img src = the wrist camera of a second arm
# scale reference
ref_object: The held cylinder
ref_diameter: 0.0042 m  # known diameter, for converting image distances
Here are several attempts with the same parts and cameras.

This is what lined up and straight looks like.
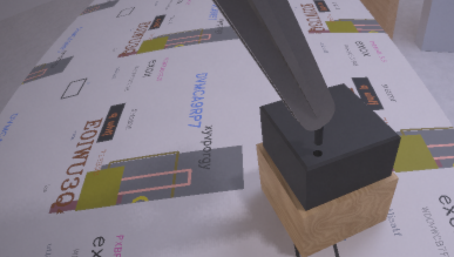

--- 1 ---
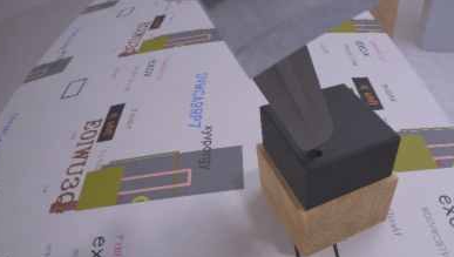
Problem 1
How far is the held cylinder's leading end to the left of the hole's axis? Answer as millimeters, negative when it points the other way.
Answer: 3.2
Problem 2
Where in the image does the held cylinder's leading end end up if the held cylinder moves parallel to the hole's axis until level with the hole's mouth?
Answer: (311, 156)
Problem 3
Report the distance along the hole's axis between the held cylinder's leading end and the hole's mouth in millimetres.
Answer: 0.5 mm

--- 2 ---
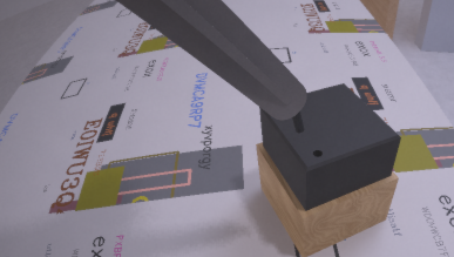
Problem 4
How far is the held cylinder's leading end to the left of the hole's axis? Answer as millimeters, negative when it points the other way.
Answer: 8.7
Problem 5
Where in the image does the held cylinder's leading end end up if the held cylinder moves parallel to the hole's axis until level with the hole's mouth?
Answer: (300, 160)
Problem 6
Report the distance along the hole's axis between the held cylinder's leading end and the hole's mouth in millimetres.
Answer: 18.9 mm

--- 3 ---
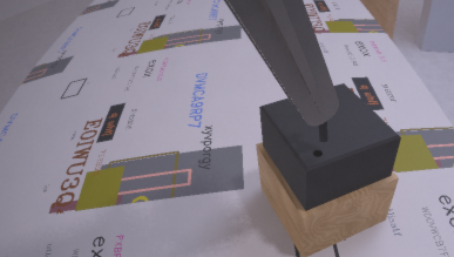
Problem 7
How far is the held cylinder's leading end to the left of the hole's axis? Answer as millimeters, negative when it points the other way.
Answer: -2.6
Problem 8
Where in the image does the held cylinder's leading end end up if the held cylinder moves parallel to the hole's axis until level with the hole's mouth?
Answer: (323, 151)
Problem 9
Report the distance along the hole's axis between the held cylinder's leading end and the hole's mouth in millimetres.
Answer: 7.2 mm

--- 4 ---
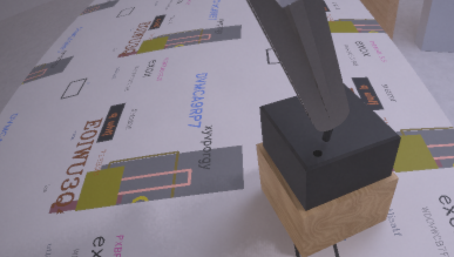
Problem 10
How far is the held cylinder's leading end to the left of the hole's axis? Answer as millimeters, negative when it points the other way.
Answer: -3.6
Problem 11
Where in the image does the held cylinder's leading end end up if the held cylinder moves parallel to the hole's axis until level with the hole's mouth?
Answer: (325, 145)
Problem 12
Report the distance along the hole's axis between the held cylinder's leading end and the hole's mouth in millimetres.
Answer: 4.2 mm

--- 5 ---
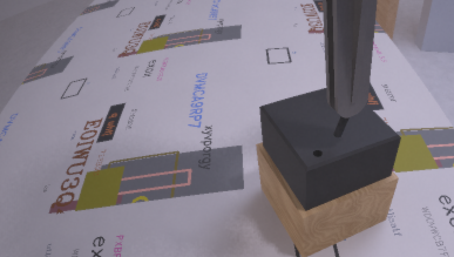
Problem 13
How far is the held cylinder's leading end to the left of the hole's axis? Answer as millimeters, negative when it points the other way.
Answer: -8.9
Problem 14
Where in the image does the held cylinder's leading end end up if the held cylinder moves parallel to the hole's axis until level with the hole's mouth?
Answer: (335, 146)
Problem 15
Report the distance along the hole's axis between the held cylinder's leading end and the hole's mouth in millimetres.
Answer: 7.0 mm

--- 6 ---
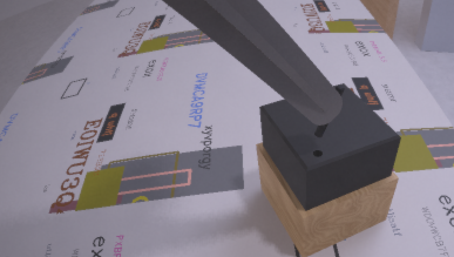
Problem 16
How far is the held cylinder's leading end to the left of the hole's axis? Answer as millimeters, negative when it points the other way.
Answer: 0.4
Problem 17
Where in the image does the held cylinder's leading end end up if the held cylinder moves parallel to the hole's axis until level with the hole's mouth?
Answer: (317, 148)
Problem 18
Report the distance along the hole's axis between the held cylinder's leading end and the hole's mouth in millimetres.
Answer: 8.3 mm

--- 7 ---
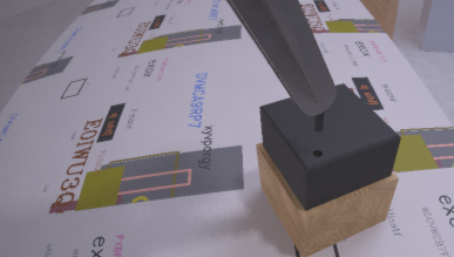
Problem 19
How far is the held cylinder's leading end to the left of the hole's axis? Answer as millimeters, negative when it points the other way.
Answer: 0.1
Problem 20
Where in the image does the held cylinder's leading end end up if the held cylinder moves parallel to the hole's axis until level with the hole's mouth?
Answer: (317, 153)
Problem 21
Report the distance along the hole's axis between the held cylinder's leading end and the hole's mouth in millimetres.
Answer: 15.2 mm
